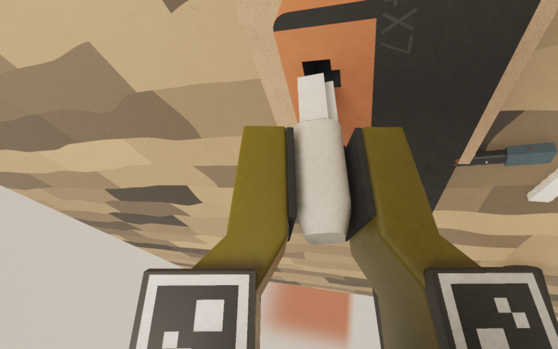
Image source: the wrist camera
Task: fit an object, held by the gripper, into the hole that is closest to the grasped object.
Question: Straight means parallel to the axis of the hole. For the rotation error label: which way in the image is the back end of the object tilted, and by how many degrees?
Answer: Right, 11.3°
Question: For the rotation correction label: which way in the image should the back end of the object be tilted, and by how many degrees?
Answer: Left, 11.3°
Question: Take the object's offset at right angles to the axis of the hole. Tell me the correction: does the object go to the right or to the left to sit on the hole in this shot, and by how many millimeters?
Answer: To the right, 1 millimeter
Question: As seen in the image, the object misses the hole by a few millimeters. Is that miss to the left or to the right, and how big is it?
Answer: To the left, 1 mm
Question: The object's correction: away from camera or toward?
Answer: Toward the camera.
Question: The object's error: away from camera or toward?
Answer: Away from the camera.
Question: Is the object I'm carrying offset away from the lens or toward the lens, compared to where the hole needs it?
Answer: It's offset away from the lens.
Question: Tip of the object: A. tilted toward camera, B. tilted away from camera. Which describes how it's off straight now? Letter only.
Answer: A
